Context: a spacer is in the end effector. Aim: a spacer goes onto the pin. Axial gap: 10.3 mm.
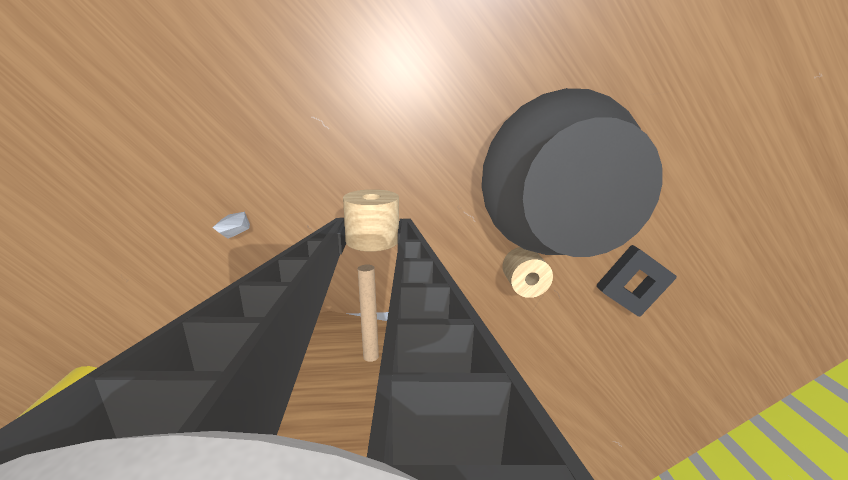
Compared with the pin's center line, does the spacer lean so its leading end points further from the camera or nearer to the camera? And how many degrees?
3° further
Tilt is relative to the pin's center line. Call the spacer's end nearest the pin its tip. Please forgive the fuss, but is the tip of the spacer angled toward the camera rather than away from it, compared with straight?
No
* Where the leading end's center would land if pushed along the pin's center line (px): (373, 265)
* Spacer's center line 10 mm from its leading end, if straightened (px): (371, 216)
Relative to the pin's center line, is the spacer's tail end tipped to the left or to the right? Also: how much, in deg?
1° right
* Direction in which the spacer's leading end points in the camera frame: [-0.02, 0.92, 0.38]
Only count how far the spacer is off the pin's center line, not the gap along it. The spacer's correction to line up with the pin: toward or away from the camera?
Toward
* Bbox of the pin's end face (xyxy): [357, 264, 374, 271]
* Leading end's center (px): (372, 241)
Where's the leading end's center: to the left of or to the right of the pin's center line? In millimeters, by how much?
3.1 mm right
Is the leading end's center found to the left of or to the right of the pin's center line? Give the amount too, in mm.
3.1 mm right
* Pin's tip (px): (366, 267)
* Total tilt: 3°
